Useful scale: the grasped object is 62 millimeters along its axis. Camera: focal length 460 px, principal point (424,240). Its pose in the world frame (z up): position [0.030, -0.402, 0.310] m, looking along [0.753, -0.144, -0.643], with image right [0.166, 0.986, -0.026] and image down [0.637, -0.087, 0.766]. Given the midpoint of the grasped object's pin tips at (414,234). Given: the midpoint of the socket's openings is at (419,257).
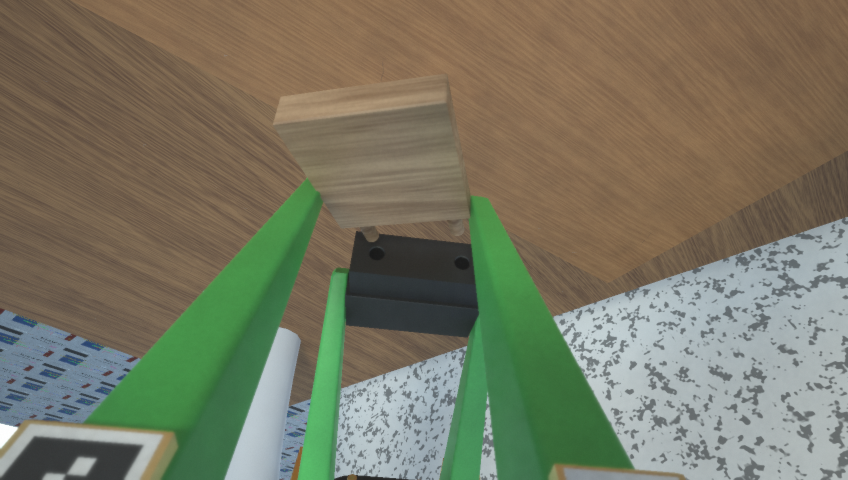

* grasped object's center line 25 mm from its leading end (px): (396,191)
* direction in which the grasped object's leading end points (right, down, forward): [0.20, 0.51, 0.84]
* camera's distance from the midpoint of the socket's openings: 16.3 cm
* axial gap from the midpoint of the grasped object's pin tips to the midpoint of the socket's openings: 5.6 mm
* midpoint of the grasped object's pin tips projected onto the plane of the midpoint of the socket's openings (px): (412,243)
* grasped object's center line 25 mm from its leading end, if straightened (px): (422,186)

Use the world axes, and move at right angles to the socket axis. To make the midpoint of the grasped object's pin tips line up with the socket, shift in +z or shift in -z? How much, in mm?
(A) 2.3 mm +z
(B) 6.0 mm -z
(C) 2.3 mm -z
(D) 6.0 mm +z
D

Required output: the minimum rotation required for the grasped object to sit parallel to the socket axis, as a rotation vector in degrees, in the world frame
[-3, -4, -18]

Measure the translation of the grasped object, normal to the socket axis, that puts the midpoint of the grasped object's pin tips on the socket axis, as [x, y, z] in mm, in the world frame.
[1.2, 2.5, 6.0]

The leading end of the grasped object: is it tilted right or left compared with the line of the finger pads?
right

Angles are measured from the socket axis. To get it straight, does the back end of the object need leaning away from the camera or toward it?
Away from the camera

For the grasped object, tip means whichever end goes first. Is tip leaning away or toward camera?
away

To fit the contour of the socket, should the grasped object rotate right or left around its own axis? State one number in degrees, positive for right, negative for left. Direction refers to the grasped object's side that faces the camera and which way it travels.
-1

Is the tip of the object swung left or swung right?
It's swung right.

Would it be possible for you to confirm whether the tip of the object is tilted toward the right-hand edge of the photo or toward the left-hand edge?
It is tilted toward the right-hand edge.

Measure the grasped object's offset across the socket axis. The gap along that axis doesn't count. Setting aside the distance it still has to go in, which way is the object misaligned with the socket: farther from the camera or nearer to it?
Farther

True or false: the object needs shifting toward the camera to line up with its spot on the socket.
True

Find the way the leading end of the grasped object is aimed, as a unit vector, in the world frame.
[0.99, 0.03, -0.15]
